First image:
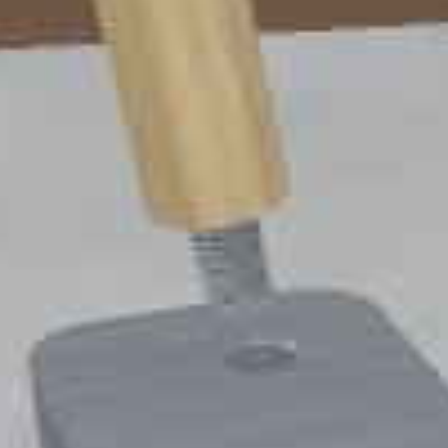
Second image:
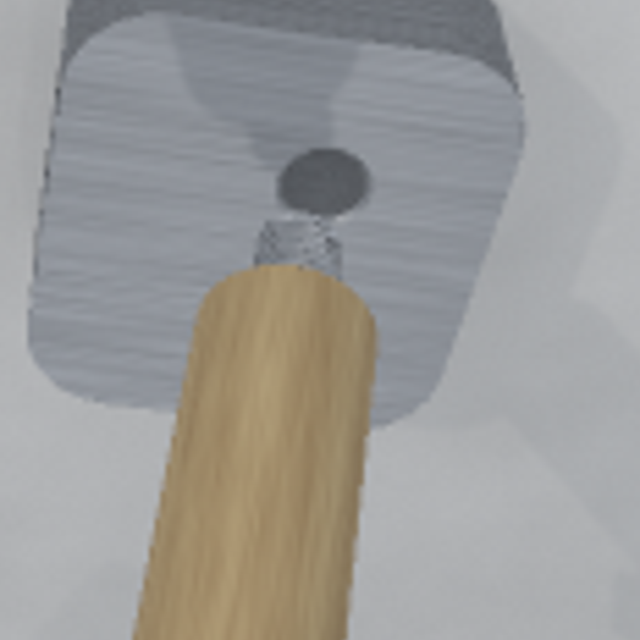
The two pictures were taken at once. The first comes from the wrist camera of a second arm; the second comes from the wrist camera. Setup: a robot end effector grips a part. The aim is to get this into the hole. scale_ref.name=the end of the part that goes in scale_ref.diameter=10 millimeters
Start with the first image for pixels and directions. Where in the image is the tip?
(240, 299)
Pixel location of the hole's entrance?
(263, 355)
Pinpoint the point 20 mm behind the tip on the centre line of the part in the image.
(211, 171)
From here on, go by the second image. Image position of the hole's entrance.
(323, 187)
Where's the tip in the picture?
(300, 243)
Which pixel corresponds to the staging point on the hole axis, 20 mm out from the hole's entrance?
(334, 295)
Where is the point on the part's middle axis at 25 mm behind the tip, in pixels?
(277, 390)
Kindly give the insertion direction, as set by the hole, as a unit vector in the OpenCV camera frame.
[0.00, -0.67, 0.74]
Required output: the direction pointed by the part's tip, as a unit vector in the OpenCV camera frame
[0.14, -0.66, 0.73]
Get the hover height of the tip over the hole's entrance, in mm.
10
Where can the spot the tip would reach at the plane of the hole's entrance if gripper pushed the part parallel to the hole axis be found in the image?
(295, 191)
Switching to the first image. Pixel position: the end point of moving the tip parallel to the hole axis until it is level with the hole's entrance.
(244, 362)
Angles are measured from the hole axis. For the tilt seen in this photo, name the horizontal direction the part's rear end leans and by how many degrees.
Left, 7°
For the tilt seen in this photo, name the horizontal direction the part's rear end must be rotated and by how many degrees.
Right, 7°
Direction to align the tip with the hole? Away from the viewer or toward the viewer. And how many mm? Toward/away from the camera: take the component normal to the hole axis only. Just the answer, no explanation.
2 mm away
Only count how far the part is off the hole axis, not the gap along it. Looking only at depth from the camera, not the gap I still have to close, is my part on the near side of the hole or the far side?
It's on the near side.
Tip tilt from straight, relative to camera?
4° away from the camera.
